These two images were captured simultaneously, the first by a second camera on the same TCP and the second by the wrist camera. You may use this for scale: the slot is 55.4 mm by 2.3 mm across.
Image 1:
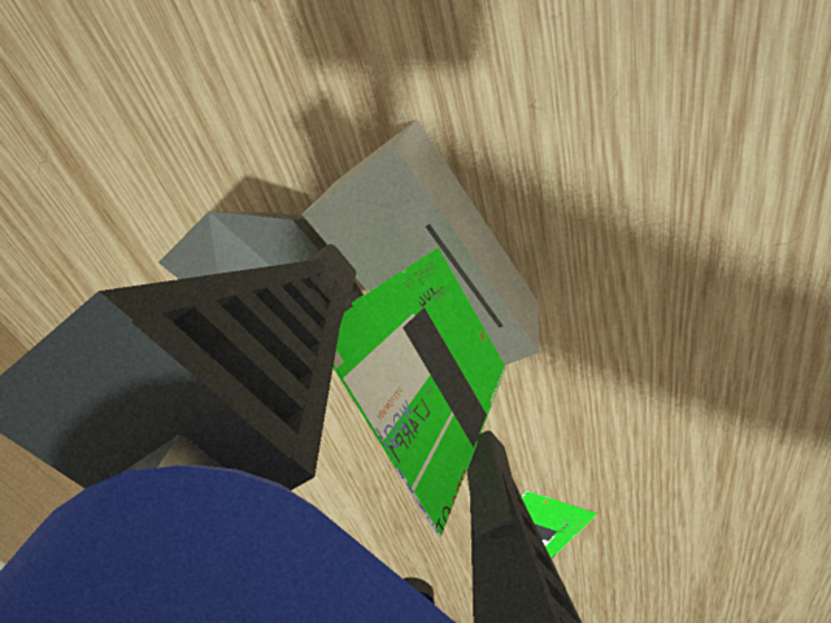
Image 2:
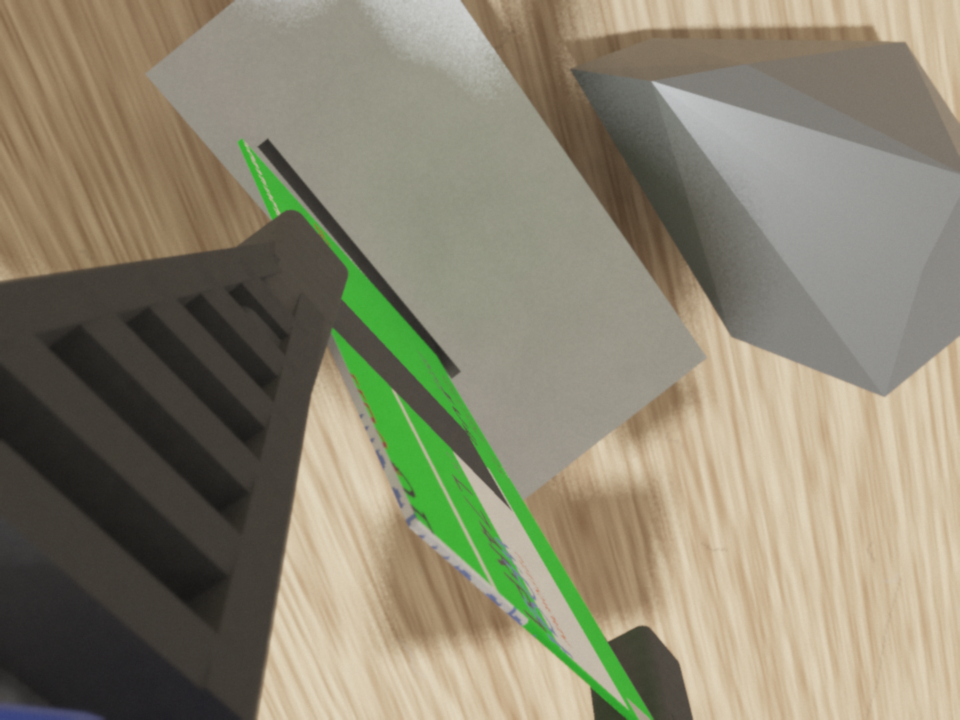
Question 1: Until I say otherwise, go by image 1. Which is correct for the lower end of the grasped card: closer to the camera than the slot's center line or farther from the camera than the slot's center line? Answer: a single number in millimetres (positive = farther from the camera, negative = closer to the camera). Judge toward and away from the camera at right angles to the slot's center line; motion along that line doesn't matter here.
+4.2
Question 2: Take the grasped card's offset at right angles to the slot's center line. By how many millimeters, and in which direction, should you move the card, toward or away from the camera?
4.2 mm toward the camera
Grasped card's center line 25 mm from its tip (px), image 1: (454, 332)
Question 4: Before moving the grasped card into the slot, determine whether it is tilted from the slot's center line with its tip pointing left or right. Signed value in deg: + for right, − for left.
+11
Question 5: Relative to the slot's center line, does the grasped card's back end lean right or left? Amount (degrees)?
11° left
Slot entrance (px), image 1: (466, 279)
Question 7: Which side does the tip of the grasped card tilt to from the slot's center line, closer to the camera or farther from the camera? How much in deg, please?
14° farther
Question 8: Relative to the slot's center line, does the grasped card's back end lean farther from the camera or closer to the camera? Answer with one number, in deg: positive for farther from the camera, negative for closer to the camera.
-14
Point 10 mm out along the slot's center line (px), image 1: (463, 292)
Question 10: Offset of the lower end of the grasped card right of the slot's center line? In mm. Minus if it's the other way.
+4.5
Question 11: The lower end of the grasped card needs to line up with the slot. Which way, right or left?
Left
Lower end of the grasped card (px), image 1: (472, 308)
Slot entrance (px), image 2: (365, 265)
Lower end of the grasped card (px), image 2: (346, 259)
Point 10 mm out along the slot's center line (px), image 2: (370, 279)
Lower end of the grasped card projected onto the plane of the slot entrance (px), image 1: (475, 289)
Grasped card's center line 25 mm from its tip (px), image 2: (389, 337)
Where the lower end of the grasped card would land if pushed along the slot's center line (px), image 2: (341, 241)
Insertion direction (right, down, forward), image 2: [-0.20, -0.32, 0.93]
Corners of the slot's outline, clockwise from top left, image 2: (257, 147), (268, 138), (461, 371), (451, 378)
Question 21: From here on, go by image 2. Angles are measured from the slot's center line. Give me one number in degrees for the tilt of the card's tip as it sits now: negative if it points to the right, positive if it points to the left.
+9°
